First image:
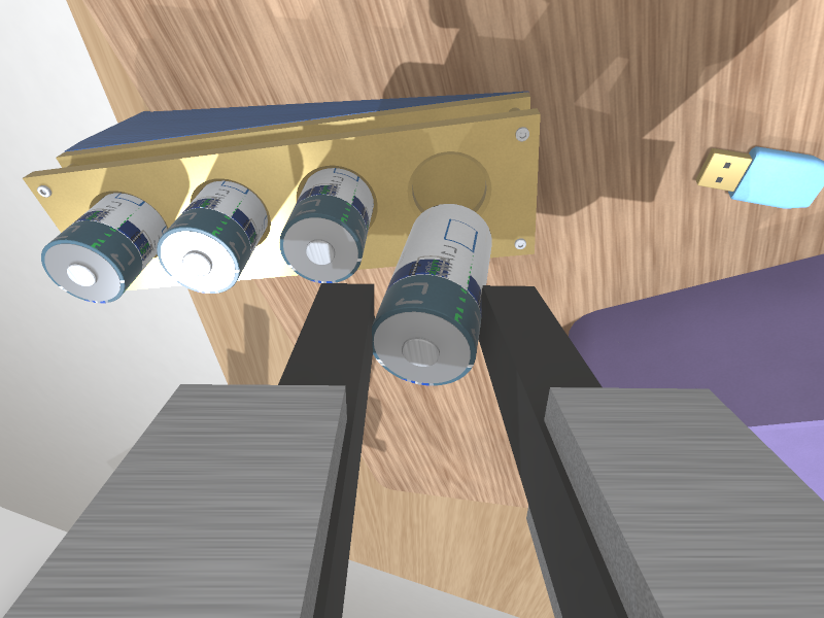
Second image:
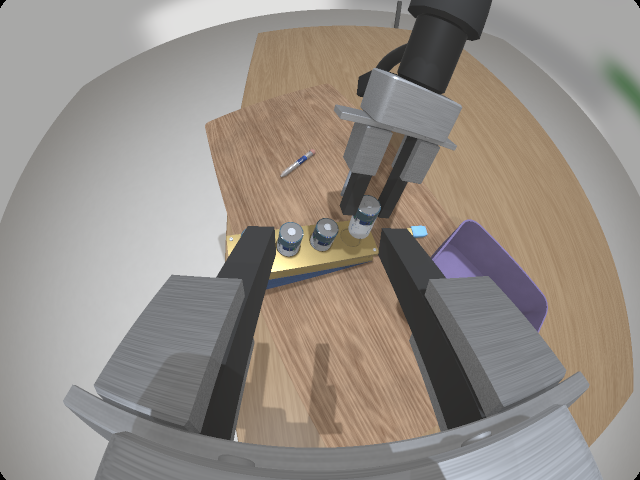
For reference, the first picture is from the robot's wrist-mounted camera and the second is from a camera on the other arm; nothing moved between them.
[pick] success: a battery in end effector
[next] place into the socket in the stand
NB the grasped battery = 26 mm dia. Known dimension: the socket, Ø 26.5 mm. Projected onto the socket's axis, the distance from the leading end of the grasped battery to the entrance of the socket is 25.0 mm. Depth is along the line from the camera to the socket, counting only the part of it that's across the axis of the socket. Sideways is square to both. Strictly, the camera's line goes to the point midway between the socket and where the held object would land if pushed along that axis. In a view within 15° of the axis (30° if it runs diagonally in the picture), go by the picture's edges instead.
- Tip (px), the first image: (450, 240)
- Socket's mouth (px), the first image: (449, 192)
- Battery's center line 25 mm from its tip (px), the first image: (438, 287)
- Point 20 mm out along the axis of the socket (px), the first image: (450, 220)
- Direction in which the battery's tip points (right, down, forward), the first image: [0.20, -0.63, 0.75]
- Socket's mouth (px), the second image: (351, 236)
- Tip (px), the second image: (359, 229)
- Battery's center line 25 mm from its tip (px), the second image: (363, 218)
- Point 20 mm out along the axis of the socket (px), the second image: (356, 228)
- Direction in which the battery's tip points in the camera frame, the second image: [-0.06, 0.46, 0.89]
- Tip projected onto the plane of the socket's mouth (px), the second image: (352, 239)
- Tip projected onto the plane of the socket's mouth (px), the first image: (449, 203)
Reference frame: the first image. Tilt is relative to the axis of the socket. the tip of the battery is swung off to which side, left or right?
right
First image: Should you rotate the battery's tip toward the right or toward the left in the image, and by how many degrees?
Toward the left, 10°
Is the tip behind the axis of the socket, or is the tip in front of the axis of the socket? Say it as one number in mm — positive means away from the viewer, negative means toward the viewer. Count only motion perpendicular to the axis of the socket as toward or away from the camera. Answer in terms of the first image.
4.3
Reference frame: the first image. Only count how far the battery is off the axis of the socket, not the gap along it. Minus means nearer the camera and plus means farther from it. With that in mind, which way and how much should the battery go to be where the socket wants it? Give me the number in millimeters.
-4.3 mm
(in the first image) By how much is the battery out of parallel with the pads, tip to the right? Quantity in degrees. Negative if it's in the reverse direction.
12
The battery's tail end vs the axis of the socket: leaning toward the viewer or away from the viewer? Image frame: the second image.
Toward
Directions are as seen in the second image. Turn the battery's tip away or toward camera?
toward
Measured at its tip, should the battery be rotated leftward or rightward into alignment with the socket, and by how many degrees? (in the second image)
Leftward, 7°
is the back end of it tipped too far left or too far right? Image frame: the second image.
left
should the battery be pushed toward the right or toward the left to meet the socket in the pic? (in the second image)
toward the left
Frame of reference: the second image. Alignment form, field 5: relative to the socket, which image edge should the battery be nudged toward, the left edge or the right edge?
Left edge
